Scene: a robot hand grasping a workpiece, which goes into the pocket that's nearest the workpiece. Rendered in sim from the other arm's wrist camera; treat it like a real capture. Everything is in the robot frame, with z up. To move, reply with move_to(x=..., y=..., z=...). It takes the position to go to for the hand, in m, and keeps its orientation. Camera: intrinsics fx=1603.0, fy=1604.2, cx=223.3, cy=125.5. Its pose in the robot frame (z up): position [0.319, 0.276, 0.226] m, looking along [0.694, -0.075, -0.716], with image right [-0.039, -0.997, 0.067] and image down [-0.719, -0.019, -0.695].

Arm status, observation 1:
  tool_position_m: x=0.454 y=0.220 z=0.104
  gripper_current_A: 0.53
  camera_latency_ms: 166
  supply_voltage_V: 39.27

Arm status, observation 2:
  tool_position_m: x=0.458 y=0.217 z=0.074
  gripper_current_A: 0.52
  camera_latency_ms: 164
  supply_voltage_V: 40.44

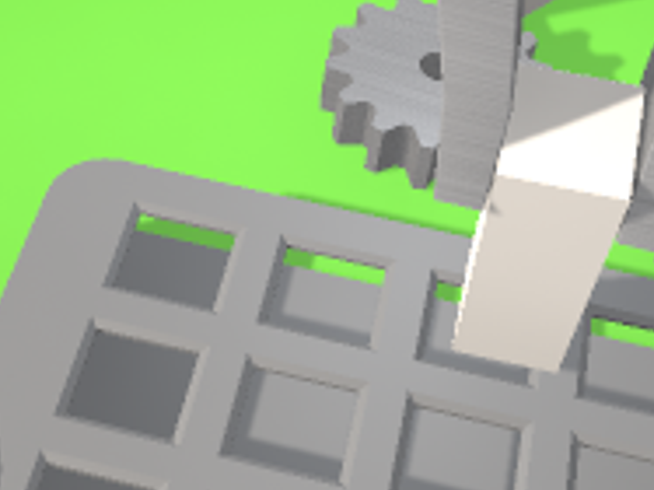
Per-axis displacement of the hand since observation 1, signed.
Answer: x=0.004 y=-0.003 z=-0.030
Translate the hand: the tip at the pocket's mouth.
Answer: move_to(x=0.463, y=0.219, z=0.063)
